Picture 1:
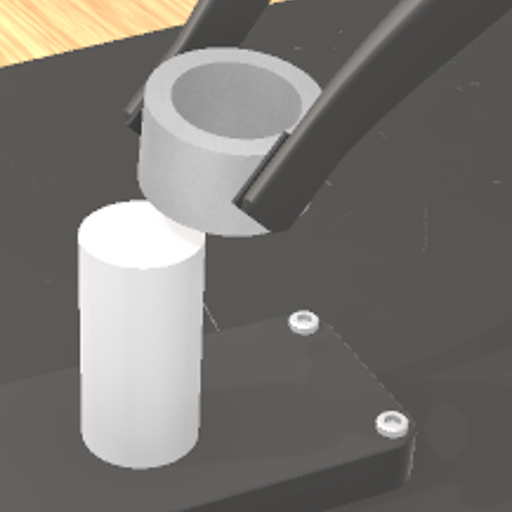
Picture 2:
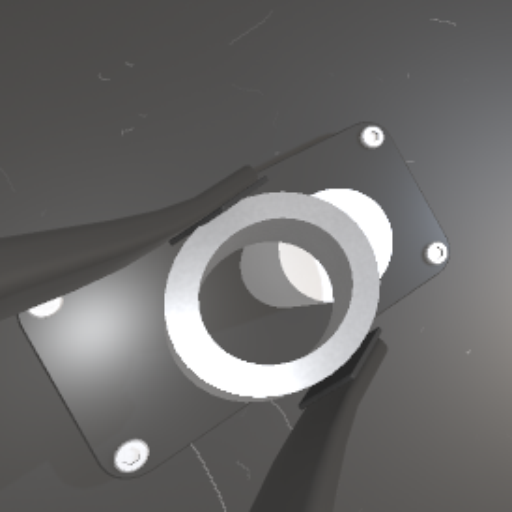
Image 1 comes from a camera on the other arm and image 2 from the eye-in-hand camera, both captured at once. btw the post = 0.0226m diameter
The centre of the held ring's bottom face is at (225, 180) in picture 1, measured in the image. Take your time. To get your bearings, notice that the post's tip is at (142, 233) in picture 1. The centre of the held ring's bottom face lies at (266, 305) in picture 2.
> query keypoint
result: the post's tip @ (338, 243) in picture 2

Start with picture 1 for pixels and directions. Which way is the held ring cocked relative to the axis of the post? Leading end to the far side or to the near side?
Far side
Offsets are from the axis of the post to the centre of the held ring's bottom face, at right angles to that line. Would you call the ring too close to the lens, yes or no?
No
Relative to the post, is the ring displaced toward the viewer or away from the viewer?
Away from the viewer
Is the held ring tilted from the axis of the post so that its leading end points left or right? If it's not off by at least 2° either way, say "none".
Left
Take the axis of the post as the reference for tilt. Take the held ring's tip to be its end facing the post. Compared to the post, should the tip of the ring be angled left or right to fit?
Right.
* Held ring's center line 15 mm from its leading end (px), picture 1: (234, 113)
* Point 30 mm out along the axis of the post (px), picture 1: (143, 82)
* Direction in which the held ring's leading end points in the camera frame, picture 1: [-0.11, 0.74, 0.66]
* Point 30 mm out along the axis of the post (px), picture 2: (386, 227)
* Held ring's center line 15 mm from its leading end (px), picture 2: (277, 291)
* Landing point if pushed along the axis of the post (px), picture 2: (260, 306)
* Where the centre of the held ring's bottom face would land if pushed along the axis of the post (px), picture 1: (224, 207)
